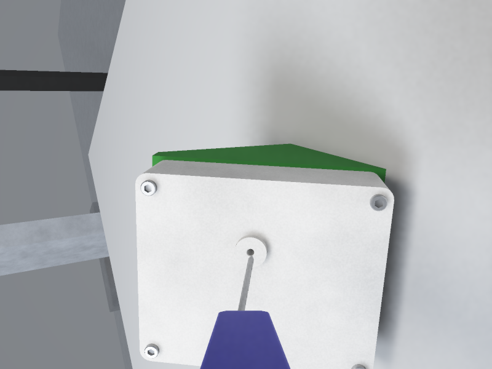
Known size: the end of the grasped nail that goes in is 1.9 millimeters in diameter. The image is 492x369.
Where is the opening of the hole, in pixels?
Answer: [250, 252]
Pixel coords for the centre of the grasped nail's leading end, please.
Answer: [251, 255]
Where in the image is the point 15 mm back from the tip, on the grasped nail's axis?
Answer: [247, 279]
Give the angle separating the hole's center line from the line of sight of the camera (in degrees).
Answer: 24
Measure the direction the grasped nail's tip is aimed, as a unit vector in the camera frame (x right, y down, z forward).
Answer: [0.11, -0.33, 0.94]
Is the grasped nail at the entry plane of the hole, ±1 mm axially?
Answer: no
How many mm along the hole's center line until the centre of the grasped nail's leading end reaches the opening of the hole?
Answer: 17.1 mm
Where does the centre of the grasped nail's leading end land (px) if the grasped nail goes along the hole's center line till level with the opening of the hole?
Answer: [256, 236]
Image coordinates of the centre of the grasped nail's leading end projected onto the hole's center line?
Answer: [245, 272]
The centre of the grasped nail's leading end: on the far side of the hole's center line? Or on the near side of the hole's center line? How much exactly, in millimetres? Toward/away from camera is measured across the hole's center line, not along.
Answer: 6.7 mm to the near side
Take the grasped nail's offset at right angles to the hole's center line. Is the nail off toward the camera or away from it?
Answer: toward
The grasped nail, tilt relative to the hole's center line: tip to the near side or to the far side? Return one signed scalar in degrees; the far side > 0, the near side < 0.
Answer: -5
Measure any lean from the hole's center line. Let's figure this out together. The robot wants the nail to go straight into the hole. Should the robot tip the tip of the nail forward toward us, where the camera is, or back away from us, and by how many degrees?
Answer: Back away from us, 5 degrees.
